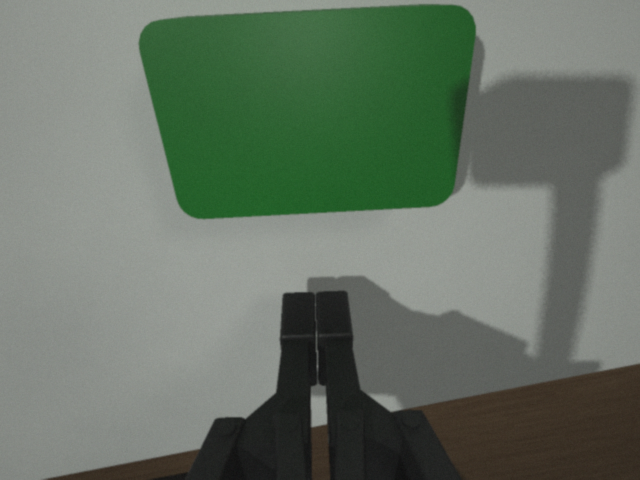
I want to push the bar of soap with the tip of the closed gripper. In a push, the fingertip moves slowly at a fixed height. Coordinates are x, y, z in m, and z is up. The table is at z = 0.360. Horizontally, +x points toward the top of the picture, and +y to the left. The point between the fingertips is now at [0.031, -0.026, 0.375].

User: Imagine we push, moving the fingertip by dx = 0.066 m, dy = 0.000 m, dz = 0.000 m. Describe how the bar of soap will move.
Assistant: It slides along with almost no turn.
